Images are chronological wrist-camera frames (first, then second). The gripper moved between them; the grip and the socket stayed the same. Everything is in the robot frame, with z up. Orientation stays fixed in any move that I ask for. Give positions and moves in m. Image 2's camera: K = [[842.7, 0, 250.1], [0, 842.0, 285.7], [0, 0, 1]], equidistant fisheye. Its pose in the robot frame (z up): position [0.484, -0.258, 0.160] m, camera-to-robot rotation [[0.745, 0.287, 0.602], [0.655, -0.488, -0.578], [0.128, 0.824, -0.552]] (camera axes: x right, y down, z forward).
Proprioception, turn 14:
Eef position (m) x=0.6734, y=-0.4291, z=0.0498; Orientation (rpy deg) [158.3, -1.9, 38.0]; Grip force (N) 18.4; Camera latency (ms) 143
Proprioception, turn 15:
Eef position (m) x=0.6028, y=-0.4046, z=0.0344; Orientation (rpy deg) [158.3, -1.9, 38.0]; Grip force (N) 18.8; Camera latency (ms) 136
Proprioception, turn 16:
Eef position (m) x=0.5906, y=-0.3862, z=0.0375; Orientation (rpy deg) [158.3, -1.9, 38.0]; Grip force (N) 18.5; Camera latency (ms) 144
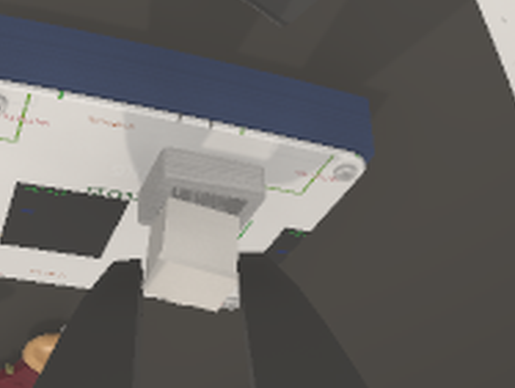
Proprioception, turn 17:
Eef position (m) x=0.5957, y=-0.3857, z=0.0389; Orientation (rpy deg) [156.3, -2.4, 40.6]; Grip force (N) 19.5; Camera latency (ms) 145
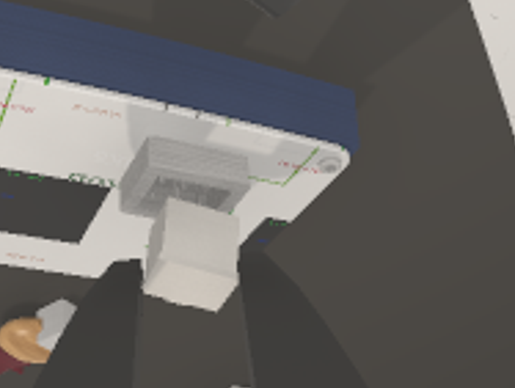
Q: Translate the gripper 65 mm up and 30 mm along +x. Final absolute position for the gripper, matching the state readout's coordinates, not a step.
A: x=0.6257, y=-0.3857, z=0.1039
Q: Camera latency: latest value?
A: 145 ms
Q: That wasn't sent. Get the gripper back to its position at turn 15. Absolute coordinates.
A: x=0.6028, y=-0.4046, z=0.0344
